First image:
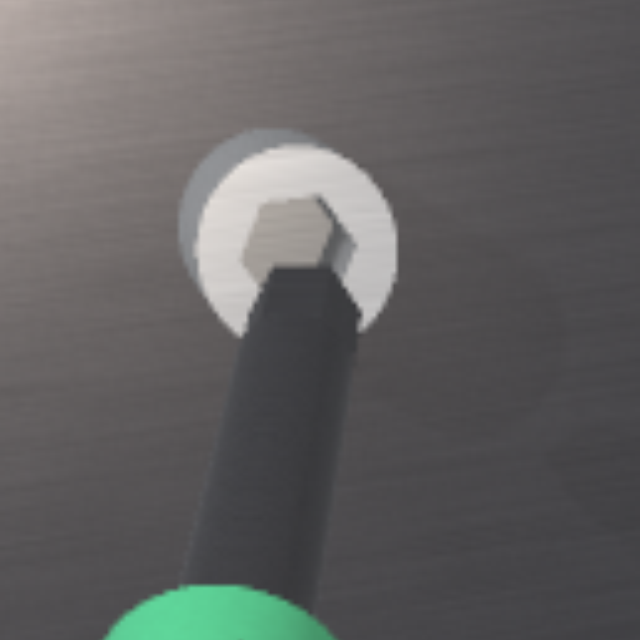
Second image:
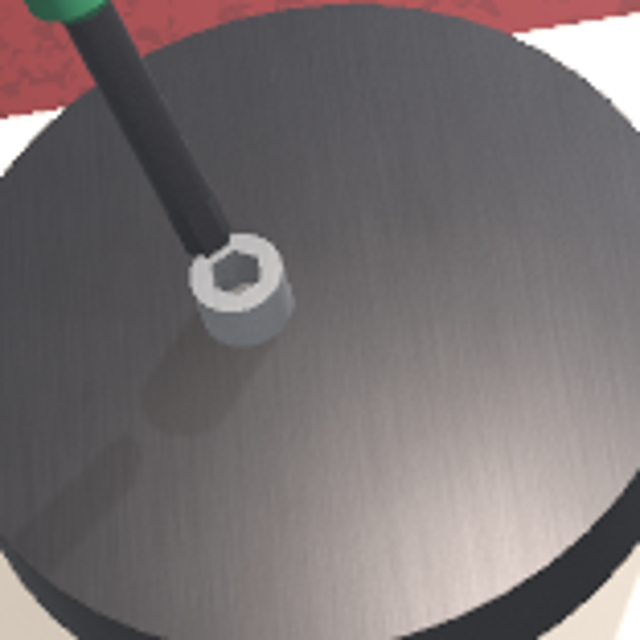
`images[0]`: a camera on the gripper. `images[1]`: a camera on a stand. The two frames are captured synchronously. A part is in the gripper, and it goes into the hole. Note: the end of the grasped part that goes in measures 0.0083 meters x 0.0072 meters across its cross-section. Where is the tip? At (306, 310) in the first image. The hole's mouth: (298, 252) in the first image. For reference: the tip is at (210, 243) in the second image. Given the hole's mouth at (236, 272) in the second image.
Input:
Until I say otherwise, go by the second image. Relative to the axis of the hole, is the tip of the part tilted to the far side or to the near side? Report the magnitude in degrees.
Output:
17.9° to the near side
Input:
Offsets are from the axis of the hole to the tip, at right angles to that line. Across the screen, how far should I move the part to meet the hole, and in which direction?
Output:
2 mm to the right
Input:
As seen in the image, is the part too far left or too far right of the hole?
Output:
Too far left
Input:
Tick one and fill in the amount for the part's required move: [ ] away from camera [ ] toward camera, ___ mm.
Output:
Toward camera, 2 mm
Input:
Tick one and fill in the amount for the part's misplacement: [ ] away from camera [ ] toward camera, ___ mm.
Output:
Away from camera, 2 mm
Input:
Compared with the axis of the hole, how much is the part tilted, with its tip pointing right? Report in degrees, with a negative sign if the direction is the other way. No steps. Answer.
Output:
7.8
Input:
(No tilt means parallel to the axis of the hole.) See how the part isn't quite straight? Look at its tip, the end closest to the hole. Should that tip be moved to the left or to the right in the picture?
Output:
Left
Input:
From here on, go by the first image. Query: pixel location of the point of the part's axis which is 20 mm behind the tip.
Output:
(281, 432)
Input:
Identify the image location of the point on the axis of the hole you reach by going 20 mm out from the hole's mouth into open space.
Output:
(347, 301)
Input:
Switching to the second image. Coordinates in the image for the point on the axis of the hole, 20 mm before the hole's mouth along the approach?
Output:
(214, 204)
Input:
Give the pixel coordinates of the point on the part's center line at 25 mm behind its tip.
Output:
(150, 130)
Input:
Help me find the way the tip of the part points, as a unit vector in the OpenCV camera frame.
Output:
[0.30, 0.73, 0.61]
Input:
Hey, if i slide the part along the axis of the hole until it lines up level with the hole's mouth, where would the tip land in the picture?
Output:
(219, 269)
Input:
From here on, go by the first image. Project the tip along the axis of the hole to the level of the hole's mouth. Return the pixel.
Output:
(288, 290)
